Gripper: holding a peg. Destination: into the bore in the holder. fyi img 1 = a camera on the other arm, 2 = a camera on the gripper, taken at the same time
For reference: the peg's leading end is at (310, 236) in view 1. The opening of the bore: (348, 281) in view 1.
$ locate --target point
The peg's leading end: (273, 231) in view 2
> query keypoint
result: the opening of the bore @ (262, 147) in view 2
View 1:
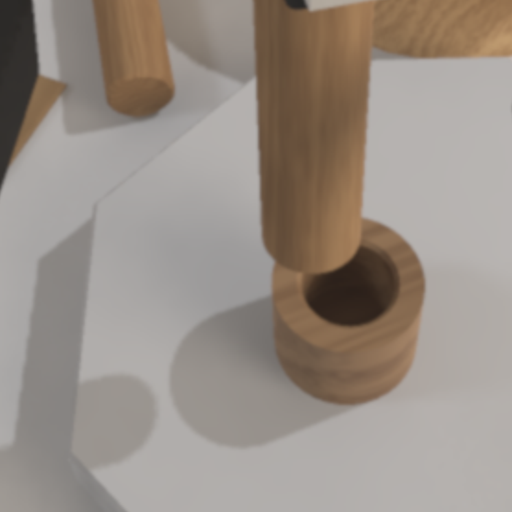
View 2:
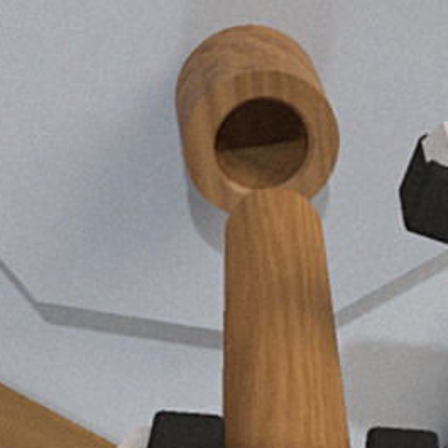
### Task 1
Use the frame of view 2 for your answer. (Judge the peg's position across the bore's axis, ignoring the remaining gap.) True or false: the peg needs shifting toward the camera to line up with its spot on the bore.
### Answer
True
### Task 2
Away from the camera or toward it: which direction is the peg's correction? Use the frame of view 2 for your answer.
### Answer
Toward the camera.
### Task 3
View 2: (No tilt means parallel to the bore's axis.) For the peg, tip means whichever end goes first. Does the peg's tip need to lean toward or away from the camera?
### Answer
It needs to lean toward the camera.
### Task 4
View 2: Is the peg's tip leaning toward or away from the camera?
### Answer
It's leaning away from the camera.
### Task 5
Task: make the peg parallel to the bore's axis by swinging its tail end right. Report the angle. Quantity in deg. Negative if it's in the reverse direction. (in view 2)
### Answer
5
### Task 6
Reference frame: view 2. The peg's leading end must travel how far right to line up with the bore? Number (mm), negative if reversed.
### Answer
1.6
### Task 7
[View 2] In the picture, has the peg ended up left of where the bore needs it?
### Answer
Yes
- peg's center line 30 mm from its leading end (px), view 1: (312, 63)
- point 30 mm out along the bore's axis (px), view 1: (354, 152)
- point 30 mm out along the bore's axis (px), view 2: (295, 259)
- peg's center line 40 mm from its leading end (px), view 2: (283, 408)
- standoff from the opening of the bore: 13.5 mm
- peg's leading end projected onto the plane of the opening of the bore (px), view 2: (260, 183)
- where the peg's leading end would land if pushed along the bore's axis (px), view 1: (310, 289)
